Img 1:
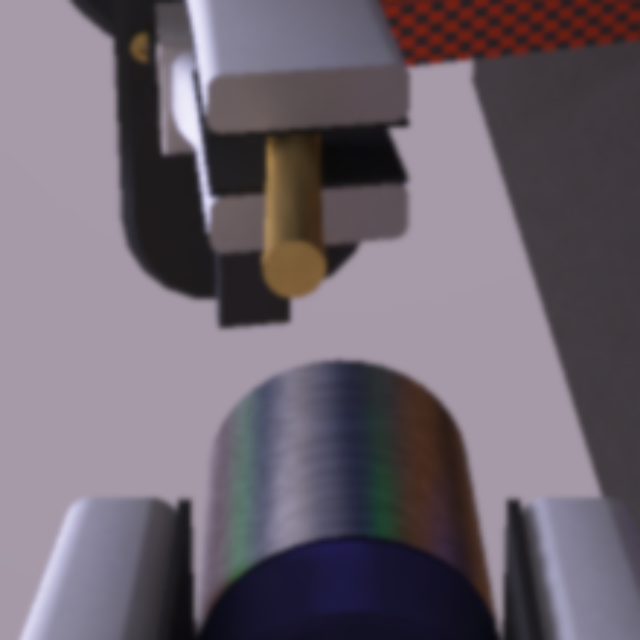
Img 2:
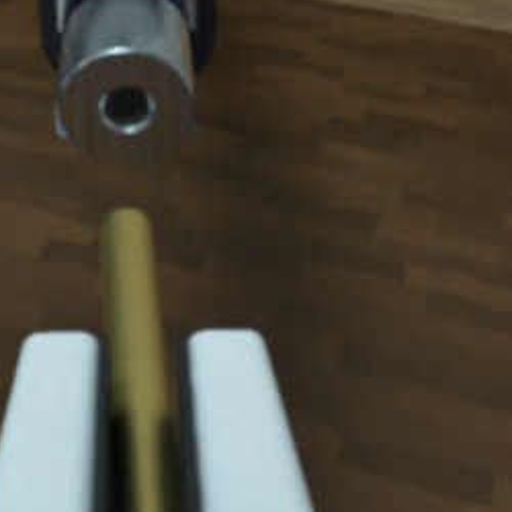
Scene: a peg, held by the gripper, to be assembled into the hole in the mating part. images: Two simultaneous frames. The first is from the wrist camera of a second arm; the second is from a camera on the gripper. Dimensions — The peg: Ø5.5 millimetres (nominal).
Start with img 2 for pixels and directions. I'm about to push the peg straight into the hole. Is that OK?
No. Tilt the peg's rear end 3 degrees left, pivoting on its tip. Move the peg 3.0 mm farther from the camera. Then slide it straight in.
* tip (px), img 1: (294, 269)
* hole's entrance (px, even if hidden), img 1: (338, 470)
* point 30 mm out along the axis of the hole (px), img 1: (327, 252)
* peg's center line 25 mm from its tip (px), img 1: (294, 156)
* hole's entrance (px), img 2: (126, 109)
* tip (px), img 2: (126, 229)
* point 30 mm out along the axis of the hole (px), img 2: (127, 270)
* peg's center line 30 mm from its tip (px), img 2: (146, 478)
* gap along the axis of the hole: 27.1 mm
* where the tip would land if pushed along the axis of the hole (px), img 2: (125, 90)
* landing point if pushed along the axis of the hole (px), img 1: (296, 471)
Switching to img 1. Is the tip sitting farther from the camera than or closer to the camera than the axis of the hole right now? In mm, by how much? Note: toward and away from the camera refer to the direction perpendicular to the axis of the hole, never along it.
closer, 0.1 mm
